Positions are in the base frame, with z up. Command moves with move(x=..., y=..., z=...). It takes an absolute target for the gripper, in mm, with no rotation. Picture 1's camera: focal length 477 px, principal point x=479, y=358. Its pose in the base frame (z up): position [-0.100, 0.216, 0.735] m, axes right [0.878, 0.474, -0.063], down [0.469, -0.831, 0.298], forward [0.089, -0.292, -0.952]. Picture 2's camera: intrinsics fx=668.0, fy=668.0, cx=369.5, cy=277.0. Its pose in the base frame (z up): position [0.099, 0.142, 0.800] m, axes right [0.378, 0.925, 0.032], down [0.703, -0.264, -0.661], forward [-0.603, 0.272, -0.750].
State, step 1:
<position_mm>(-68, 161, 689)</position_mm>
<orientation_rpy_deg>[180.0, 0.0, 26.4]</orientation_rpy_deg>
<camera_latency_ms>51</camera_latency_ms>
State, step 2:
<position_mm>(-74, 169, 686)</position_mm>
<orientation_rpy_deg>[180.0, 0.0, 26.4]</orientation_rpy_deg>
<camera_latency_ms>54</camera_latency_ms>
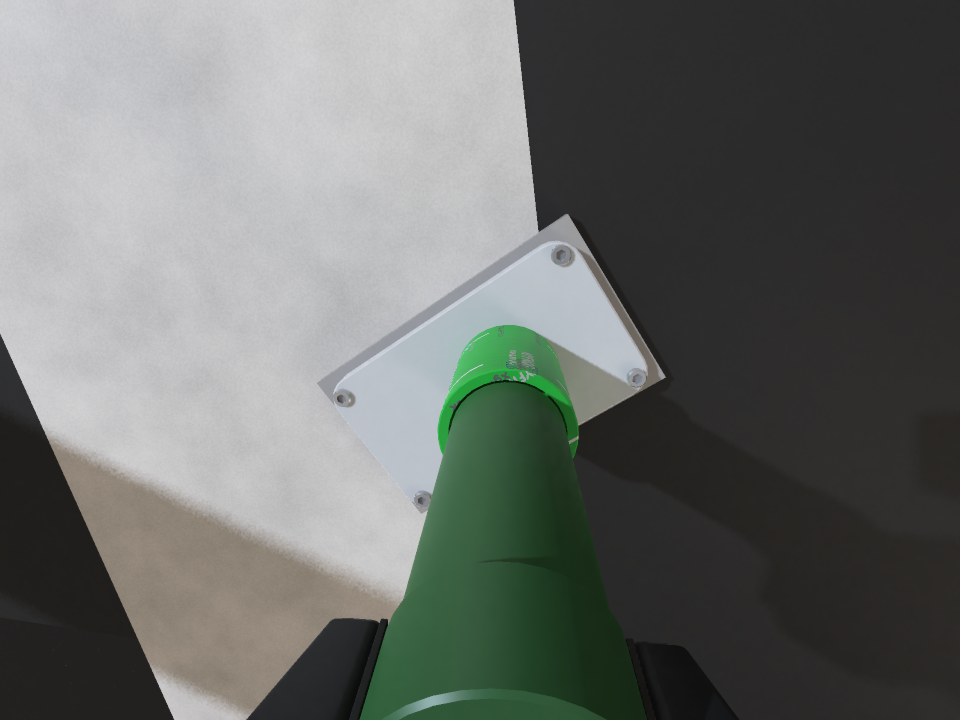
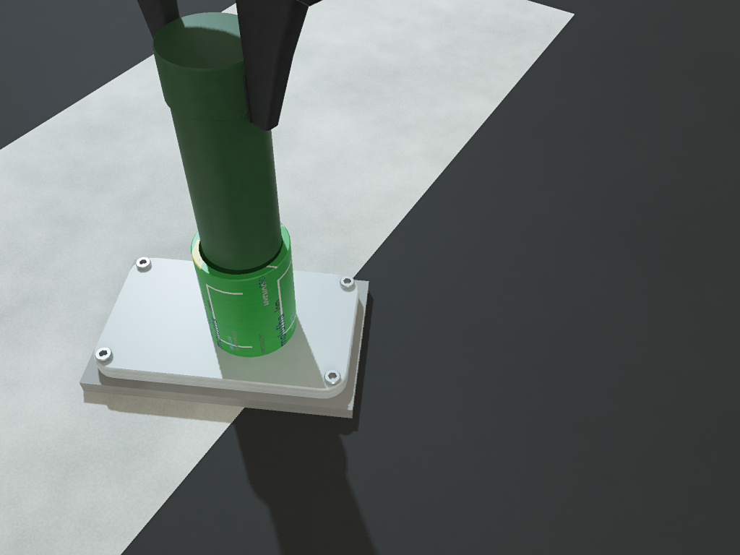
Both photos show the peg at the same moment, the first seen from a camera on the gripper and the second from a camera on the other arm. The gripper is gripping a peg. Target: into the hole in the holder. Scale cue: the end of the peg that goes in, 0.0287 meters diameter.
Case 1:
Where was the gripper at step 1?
(-68, 161, 689)
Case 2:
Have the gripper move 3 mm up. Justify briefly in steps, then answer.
Now at (-74, 169, 686)
Move by (0, 0, 3)
x: -74 + 0 = -74
y: 169 + 0 = 169
z: 686 + 3 = 689
=> move(x=-74, y=169, z=689)
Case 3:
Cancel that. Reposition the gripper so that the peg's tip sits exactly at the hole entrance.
move(x=-74, y=168, z=685)
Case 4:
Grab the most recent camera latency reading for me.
54 ms
